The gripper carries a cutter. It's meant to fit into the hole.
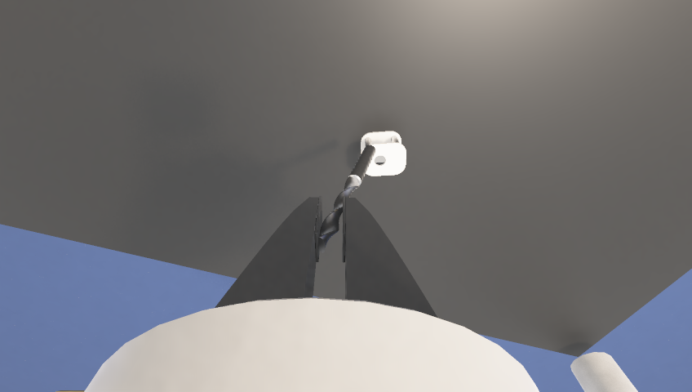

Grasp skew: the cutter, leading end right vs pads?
yes

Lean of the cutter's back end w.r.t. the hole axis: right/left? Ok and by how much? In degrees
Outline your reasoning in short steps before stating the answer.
Leading end at (370, 150)
50 mm back along its center line: (348, 191)
If it were straight, that would be at (378, 193)
The difference has a component of 28.5 px left
At about 2.16 px/mm, that's 28.5 / 2.16 = 13.2 mm
Its back end leans asin(13.2 / 50) = 15° that way, so its leading end points right
=> left, 15°

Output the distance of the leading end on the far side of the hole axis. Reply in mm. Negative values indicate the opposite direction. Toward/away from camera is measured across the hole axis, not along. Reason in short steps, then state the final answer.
Leading end at (370, 150), hole at (380, 160)
Gap along the axis ≈ 24.1 mm
Pushed straight in, it lands at (367, 135)
Its miss has a component of 27.3 px to the near side
Scale that way ≈ 1.36 px/mm
Offset = 27.3 / 1.36 = 20.1 mm
=> -20.1

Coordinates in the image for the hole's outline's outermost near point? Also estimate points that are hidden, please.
(379, 155)

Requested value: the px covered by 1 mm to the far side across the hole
1.3

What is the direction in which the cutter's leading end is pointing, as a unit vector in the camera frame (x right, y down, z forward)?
[0.26, -0.51, 0.82]
